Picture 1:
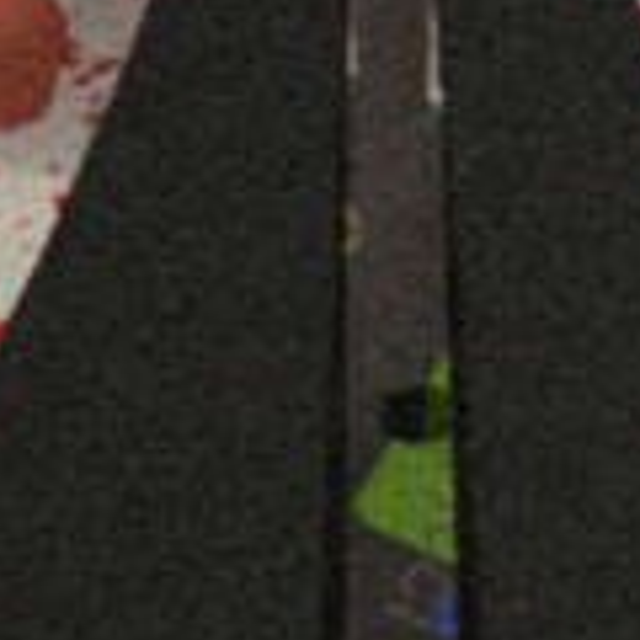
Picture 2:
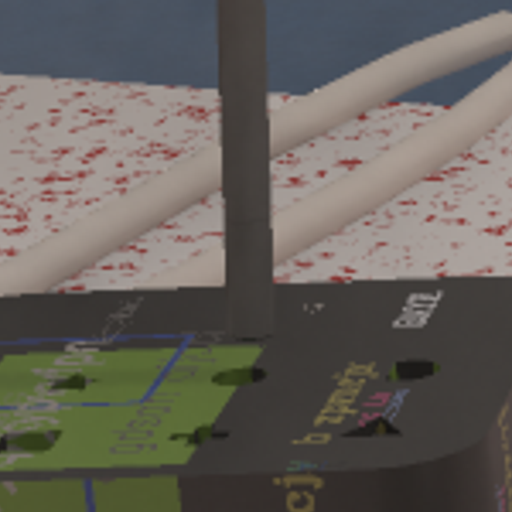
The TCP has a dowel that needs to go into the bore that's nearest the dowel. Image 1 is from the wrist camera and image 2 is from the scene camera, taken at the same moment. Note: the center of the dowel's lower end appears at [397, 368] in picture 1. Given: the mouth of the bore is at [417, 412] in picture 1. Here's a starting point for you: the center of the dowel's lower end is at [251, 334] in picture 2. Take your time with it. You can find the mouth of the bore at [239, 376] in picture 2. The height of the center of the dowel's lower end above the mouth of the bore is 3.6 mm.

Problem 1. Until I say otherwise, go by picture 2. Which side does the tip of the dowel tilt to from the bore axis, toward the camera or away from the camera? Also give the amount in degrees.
away, 1°
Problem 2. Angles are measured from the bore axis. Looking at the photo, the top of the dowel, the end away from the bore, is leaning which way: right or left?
right
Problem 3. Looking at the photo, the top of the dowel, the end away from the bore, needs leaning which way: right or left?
left
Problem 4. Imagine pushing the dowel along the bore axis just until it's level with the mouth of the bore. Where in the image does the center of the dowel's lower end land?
[255, 374]
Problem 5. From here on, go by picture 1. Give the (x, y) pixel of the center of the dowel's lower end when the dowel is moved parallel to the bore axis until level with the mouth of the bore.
[393, 410]
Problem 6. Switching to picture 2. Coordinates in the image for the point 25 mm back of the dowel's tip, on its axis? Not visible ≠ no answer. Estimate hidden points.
[242, 49]
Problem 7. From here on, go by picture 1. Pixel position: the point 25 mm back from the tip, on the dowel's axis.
[392, 29]
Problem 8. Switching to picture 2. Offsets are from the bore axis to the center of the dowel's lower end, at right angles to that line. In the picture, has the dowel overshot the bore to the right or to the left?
It has overshot to the right.
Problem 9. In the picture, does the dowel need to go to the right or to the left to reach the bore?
It needs to go to the left.
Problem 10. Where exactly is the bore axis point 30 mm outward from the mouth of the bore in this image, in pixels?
[199, 35]
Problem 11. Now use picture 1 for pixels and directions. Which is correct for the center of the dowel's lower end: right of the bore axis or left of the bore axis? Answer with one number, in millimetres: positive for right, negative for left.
-1
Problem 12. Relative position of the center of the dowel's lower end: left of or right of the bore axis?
left
